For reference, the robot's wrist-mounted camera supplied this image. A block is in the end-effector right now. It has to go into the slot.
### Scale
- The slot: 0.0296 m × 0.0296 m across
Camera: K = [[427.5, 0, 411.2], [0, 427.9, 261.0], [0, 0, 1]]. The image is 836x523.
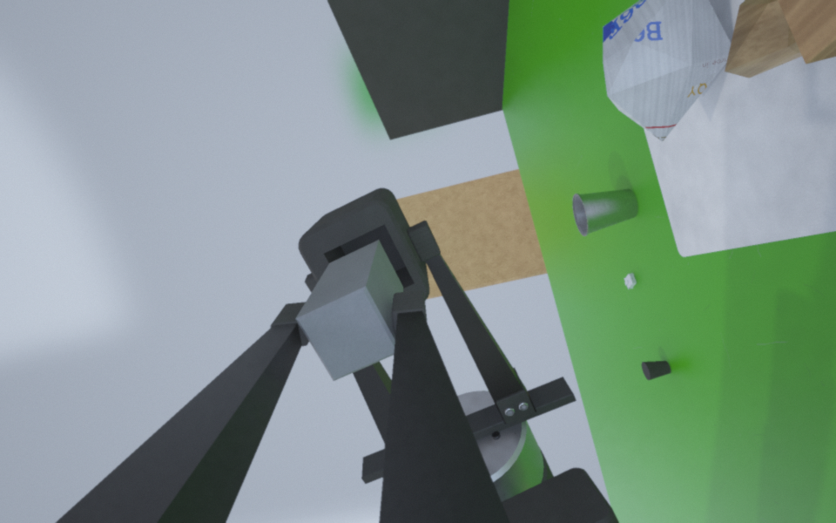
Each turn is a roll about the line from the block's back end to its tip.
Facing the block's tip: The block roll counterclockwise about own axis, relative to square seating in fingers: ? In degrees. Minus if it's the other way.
-19.8
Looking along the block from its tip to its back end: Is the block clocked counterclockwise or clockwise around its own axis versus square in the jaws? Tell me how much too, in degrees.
clockwise, 19.8°
